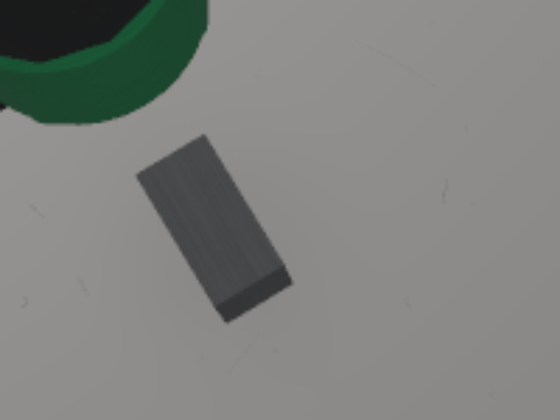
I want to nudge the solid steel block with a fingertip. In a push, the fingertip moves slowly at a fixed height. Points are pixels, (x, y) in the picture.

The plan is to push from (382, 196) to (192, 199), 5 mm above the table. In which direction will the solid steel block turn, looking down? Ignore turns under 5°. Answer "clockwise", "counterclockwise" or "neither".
counterclockwise
